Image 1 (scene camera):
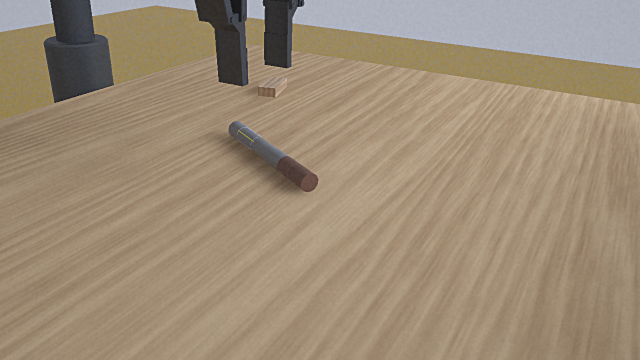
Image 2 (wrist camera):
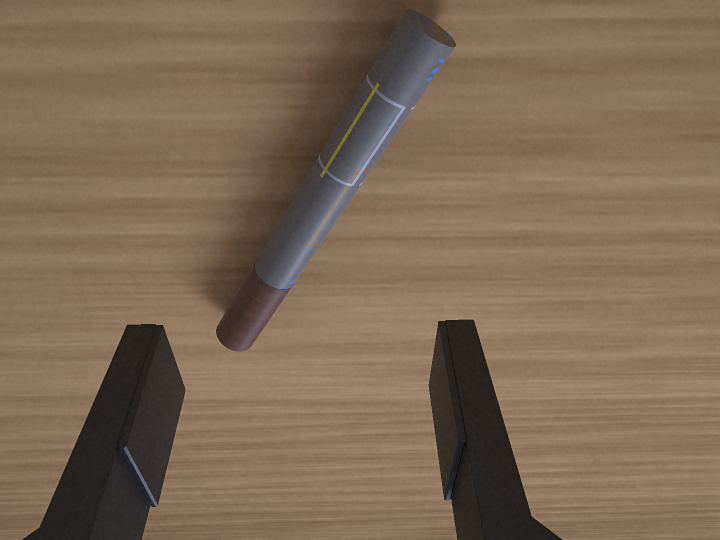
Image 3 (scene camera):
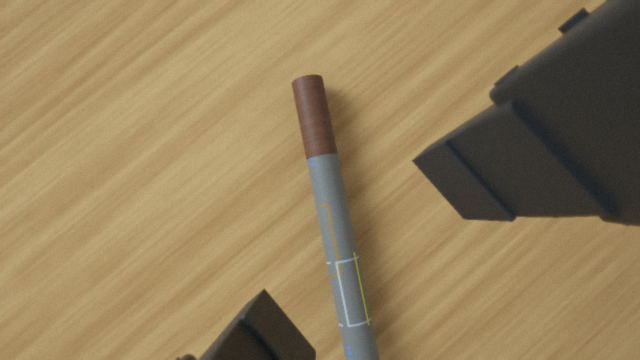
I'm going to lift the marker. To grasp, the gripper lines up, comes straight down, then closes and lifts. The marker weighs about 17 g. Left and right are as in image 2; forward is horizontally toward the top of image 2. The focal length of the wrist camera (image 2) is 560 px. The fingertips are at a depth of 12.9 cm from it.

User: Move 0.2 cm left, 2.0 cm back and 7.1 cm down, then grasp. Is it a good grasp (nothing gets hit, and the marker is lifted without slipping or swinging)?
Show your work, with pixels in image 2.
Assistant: Open fingertips: (226, 230) and (397, 228)
Their height above the table: 0.7 cm
Way in: clear.
The fingers overlap it by 0.9 cm from their tips.
Width at the pads: 2.9 cm
Once gripped, the pads press on it head-on.
Weight: about 17 g
Center of mass: (311, 215), 0.8 cm horizontally from the middle of where it's gripped
The pads can hold that.
Answer: Yes.

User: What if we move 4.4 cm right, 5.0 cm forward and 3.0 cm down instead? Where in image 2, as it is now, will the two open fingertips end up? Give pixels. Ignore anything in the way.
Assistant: (365, 89) and (646, 88)

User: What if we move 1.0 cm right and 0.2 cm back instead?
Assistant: (218, 362) and (473, 358)

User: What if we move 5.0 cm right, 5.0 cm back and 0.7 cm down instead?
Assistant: (386, 438) and (580, 435)

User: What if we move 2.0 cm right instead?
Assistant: (263, 358) and (519, 354)

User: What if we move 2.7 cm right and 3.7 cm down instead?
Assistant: (302, 251) and (514, 248)

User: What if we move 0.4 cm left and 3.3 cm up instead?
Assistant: (114, 502) and (432, 495)

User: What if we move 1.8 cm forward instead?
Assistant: (155, 304) and (440, 300)

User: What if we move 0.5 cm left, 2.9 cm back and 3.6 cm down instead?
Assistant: (206, 325) and (395, 322)
